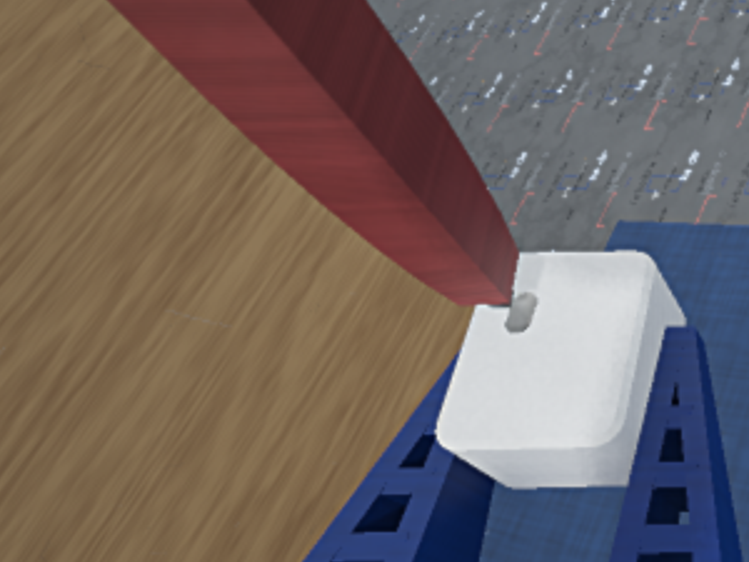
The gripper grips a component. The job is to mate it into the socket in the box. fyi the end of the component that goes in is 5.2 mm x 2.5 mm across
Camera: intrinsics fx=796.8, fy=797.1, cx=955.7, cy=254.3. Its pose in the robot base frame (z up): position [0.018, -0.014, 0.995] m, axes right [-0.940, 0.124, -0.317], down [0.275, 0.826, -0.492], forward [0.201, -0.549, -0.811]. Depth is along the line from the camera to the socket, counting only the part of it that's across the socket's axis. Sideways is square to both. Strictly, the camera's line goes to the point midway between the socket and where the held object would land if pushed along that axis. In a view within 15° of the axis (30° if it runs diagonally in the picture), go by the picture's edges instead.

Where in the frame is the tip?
(507, 298)
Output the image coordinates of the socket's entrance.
(521, 312)
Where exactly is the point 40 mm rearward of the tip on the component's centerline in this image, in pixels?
(307, 66)
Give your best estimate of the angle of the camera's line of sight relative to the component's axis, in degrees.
36°
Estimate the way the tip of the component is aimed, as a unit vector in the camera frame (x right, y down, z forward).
[-0.08, 0.51, 0.86]
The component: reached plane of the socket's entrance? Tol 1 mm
No
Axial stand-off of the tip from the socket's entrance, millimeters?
4 mm
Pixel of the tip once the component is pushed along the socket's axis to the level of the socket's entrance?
(521, 313)
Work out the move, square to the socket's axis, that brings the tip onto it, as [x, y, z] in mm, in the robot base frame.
[0.0, -0.2, 0.0]
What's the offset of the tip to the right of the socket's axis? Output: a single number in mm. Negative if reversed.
0
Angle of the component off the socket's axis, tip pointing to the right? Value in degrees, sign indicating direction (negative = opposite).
-1
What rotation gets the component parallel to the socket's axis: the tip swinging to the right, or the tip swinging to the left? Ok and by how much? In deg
Right, 1°
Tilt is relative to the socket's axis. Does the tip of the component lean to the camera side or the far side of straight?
It leans to the far side, by 4°.
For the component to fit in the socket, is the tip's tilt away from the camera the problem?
Yes
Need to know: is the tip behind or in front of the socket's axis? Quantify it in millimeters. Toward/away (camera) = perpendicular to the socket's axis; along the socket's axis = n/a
0 mm
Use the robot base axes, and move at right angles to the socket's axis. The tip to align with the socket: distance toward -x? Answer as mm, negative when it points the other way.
0
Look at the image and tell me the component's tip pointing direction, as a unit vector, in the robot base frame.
[0.39, -0.06, -0.92]
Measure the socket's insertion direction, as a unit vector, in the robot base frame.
[0.33, -0.02, -0.94]
